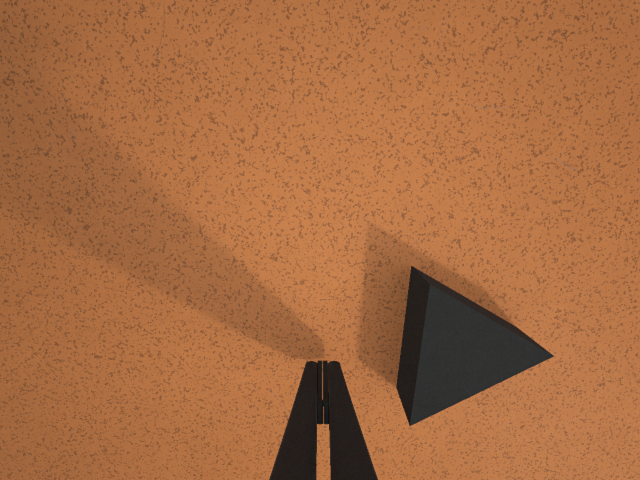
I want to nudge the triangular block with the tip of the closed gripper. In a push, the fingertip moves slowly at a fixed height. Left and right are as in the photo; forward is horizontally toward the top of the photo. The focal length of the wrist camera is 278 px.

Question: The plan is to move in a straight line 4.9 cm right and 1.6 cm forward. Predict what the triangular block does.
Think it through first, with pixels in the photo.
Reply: The push goes from (322, 368) to (425, 340).
In the photo, it goes mostly right.
The center of mass is at (451, 342). Projected to the push's height, it's at (446, 336).
The push's line passes through the center of mass.
Pushing right, through the center of mass, slides it with almost no turn.
Answer: It slides along with almost no turn.

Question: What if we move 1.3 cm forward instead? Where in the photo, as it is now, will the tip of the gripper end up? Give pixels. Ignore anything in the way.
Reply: (322, 346)

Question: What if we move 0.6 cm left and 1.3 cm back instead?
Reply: (310, 390)
